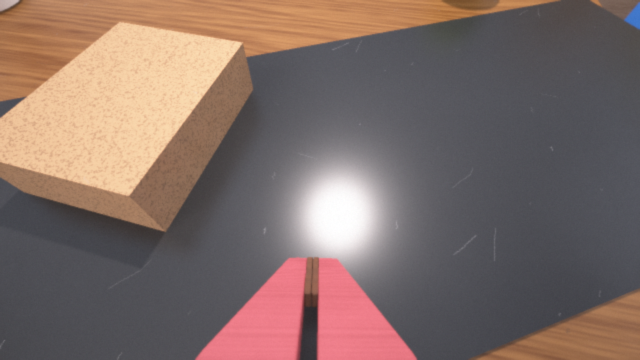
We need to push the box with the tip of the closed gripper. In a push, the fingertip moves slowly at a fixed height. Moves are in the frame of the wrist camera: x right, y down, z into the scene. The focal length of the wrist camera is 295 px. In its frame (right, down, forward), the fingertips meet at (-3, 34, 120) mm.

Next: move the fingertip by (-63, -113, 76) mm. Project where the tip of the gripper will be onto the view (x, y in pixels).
(220, 60)

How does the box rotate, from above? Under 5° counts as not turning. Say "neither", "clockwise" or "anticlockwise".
anticlockwise

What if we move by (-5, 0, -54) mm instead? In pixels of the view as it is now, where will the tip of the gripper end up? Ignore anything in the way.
(284, 329)

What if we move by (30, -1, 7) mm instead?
(382, 255)

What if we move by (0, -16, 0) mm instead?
(313, 224)
